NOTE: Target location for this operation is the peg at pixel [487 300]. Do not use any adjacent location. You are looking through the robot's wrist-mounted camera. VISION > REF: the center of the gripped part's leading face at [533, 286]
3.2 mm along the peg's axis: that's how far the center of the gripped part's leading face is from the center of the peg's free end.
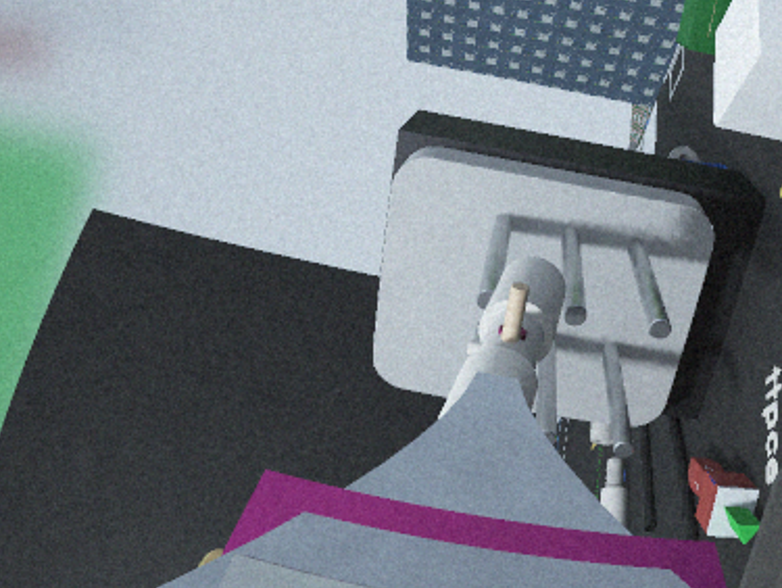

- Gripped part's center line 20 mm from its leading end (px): [518, 327]
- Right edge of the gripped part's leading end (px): [565, 292]
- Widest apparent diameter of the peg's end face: 24 px
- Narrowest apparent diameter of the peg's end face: 21 px
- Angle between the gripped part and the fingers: 6.8 degrees
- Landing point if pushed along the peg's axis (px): [533, 280]
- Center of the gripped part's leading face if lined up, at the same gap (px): [486, 307]
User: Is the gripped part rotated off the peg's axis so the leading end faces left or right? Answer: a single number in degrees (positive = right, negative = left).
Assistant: +6.8
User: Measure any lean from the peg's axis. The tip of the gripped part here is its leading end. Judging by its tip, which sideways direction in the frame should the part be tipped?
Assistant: Left
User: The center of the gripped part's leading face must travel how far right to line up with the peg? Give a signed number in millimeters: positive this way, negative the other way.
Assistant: -9.5
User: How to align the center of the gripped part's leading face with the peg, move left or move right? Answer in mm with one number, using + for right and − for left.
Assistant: -9.5
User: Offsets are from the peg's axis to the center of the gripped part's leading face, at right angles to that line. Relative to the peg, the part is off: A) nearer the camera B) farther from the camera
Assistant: A
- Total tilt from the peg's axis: 6.8 degrees
